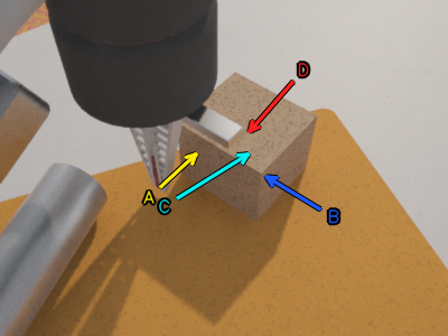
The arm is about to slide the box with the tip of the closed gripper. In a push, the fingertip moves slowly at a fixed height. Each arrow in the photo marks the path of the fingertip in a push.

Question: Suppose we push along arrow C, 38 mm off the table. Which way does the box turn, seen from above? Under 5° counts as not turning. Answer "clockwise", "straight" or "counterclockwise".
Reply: counterclockwise
